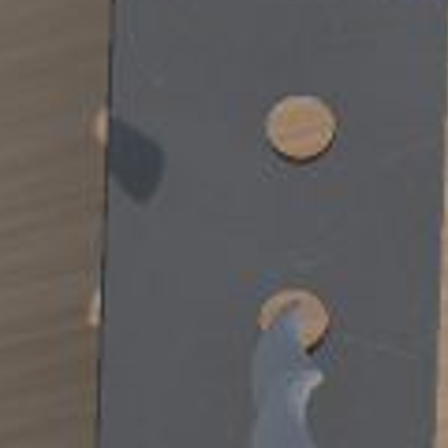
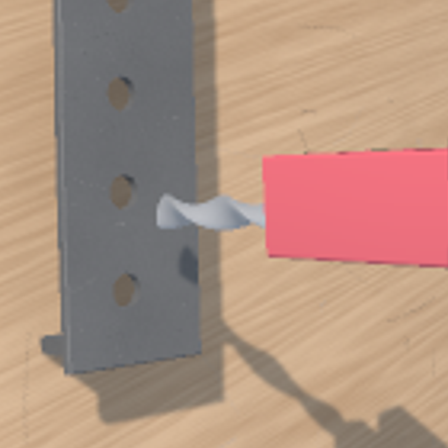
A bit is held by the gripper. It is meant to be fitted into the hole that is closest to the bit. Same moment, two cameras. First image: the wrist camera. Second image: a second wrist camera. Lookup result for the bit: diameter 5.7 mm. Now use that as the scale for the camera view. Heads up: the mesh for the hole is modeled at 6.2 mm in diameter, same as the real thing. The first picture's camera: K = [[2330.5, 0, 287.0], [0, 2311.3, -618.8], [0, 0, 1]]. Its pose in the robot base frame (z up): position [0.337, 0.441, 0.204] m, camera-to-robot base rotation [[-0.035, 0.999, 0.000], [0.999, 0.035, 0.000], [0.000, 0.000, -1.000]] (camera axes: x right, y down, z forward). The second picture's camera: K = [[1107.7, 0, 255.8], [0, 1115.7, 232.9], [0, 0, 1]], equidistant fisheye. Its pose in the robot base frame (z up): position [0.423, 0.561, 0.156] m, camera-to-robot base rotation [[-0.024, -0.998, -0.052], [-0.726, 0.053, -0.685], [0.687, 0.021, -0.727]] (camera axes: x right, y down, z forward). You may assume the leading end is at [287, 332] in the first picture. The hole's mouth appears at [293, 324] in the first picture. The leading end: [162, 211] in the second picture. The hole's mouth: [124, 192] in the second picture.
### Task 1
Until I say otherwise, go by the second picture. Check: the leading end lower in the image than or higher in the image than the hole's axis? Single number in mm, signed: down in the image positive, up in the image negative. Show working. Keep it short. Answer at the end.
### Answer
Leading end at [162, 211], hole at [124, 192]
Gap along the axis ≈ 10.0 mm
Pushed straight in, it lands at [127, 211]
Its miss has a component of 19.1 px down in the image
Scale that way ≈ 5.72 px/mm
Offset = 19.1 / 5.72 = 3.3 mm
Answer: 3.3
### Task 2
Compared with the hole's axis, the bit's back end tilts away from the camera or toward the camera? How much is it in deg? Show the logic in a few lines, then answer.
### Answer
If it were straight, the bit would be seen about 39° from end-on
It's seen about 39° from end-on
Its back end leans 39 - 39 = 0°
Answer: 0 degrees
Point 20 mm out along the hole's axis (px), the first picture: [294, 426]
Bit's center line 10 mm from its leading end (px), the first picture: [287, 384]
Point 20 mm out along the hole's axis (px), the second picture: [197, 191]
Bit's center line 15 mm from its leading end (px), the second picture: [221, 212]
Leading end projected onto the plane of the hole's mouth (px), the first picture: [287, 286]
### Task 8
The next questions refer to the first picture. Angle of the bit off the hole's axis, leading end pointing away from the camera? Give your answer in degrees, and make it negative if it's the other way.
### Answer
0
